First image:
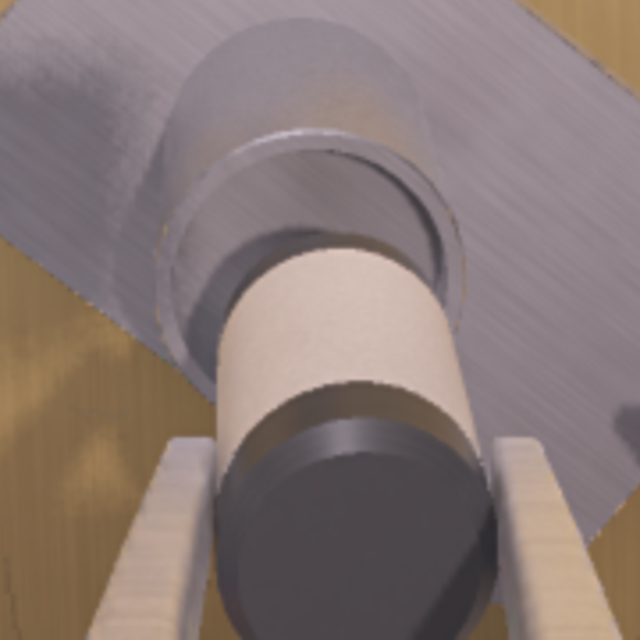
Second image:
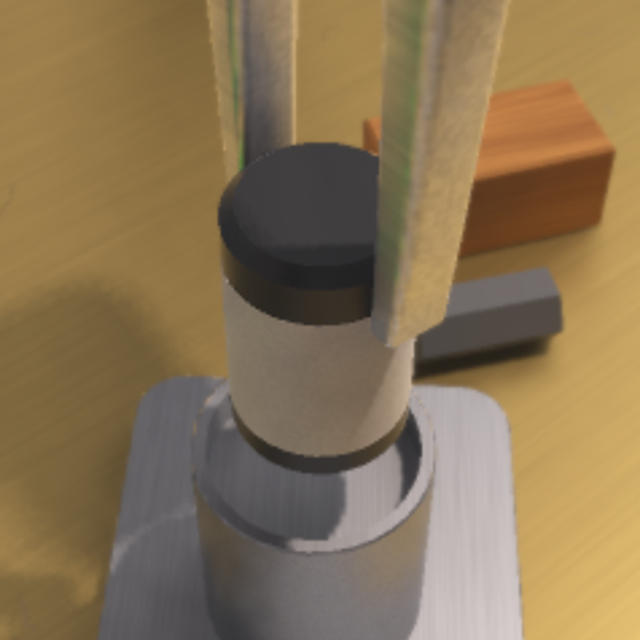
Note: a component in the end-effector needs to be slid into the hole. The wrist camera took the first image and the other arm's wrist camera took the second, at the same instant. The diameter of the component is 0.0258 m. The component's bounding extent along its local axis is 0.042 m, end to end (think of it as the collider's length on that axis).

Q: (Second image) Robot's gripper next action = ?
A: It's lined up and straight, so guide it straight in.
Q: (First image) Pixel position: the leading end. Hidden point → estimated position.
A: (333, 335)
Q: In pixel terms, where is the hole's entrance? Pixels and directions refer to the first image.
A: (310, 284)
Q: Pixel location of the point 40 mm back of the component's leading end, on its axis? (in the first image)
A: (358, 553)
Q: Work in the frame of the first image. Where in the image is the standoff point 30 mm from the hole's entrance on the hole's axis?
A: (323, 419)
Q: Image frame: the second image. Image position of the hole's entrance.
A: (313, 444)
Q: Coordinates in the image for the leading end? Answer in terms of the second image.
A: (319, 406)
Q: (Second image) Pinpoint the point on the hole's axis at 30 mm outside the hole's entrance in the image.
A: (313, 317)
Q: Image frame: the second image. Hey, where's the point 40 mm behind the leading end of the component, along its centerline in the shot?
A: (320, 214)
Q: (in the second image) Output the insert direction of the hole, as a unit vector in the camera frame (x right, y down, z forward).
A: [0.02, 0.72, 0.70]
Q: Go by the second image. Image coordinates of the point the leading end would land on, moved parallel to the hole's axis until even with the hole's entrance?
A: (319, 454)
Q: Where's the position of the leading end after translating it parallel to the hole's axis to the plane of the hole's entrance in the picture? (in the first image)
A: (327, 286)
